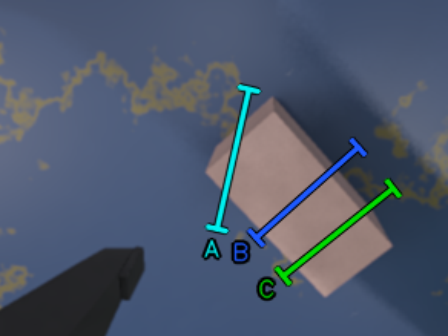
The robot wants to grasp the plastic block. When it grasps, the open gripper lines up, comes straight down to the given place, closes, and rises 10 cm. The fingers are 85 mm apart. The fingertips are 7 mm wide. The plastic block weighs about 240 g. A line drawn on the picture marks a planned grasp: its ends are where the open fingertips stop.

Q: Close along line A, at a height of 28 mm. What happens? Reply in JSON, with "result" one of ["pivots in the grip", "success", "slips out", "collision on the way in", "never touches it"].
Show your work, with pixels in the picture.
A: Open fingertips: (217, 228) and (249, 89)
Way in: clear.
The fingers overlap it by 30 mm from their tips.
They meet a corner or a slope.
That's too steep for friction to hold.
Answer: {"result": "slips out"}
